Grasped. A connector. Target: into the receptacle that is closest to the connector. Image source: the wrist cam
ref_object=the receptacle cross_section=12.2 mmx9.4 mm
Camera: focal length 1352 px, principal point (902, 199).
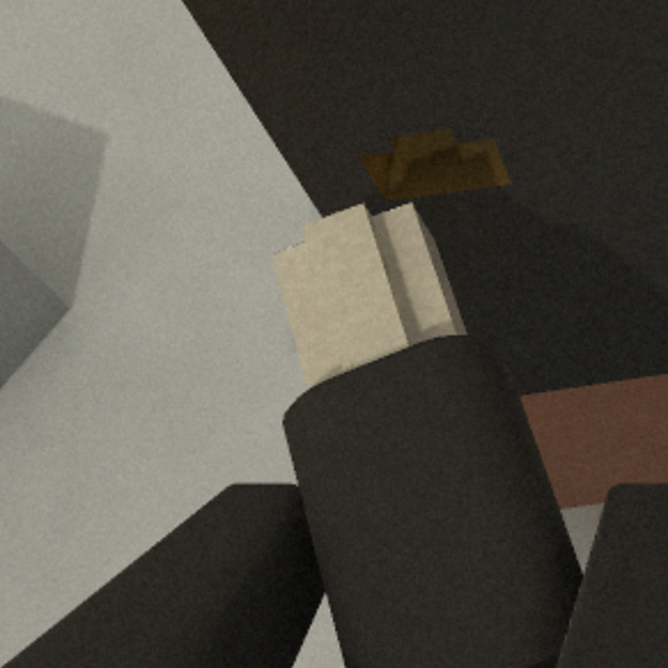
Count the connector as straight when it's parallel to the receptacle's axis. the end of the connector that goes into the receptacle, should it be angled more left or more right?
right
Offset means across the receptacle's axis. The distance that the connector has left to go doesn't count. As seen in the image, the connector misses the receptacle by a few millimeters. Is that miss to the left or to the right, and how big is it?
To the left, 6.4 mm
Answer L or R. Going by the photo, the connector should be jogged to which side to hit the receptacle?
R
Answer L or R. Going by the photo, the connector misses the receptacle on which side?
L
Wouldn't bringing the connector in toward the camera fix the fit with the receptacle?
No
